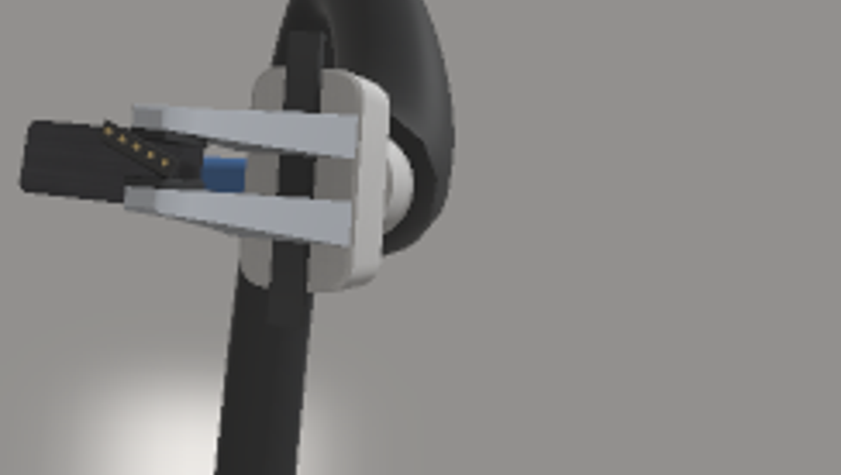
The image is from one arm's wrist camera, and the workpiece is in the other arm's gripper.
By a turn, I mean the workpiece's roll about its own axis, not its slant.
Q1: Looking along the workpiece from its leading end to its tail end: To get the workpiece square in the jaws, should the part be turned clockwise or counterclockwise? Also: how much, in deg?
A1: Counterclockwise, 25°
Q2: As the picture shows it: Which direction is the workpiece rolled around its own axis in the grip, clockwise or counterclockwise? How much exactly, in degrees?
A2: Clockwise, 25°
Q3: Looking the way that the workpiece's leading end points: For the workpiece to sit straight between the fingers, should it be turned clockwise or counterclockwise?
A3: Clockwise
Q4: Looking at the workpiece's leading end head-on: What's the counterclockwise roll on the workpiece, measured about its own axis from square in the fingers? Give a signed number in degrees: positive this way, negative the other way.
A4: -25
